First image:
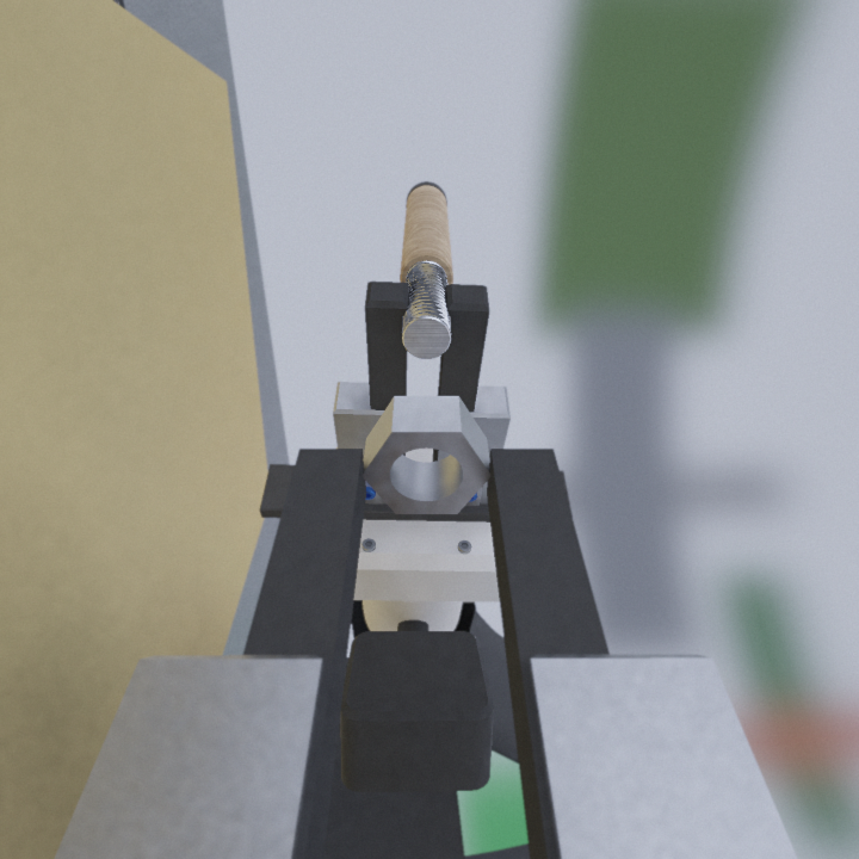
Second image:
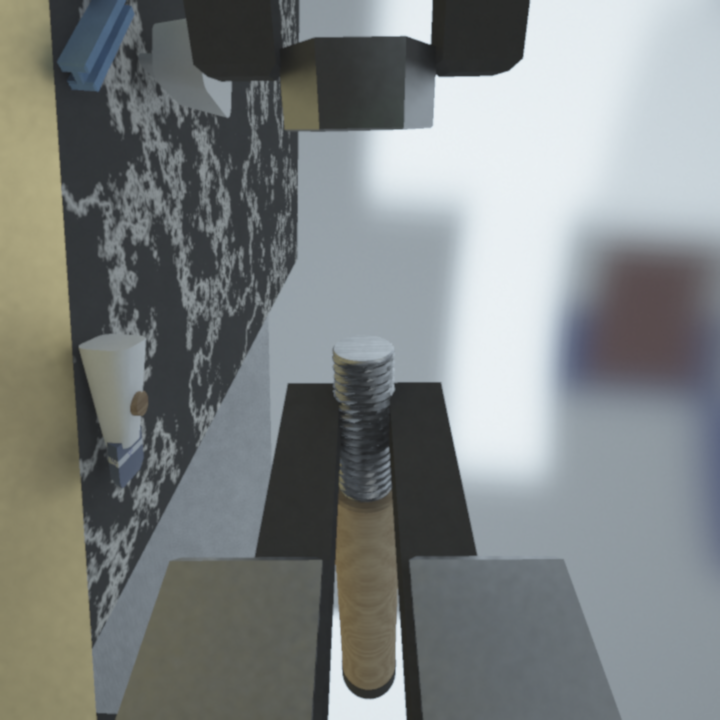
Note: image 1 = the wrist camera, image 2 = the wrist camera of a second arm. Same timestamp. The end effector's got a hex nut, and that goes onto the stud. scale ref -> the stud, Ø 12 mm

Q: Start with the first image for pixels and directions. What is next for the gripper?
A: It's lined up and straight, so slide it straight on.
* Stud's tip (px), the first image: x=426, y=339
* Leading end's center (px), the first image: x=426, y=437
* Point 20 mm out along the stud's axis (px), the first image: x=426, y=387
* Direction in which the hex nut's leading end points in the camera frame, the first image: [0.00, -0.63, 0.78]
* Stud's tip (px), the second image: x=363, y=347
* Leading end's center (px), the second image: x=359, y=129
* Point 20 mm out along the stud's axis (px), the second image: x=361, y=238
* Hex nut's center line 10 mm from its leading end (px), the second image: x=357, y=49
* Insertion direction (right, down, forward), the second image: [0.02, 0.89, 0.46]
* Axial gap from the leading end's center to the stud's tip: 36.1 mm
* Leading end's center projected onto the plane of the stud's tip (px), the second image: x=363, y=347
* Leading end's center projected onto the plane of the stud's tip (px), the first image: x=426, y=339
